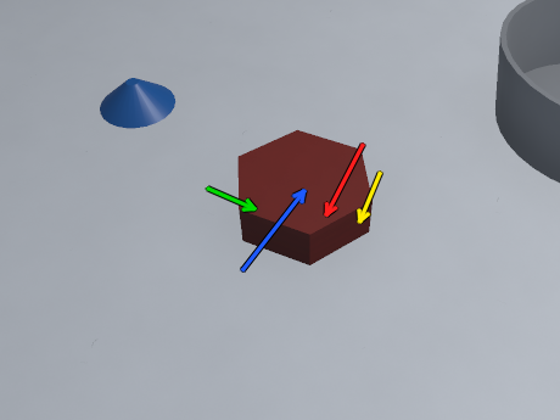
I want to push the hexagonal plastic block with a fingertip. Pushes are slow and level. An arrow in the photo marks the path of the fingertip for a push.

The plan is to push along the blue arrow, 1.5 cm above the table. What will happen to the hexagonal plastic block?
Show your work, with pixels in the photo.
The push goes from [242, 269] to [303, 191].
In the photo, it goes mostly up.
The center of mass is at [303, 194].
The push's line passes through the center of mass.
Pushing up, through the center of mass, slides it with almost no turn.
Answer: It slides along with almost no turn.
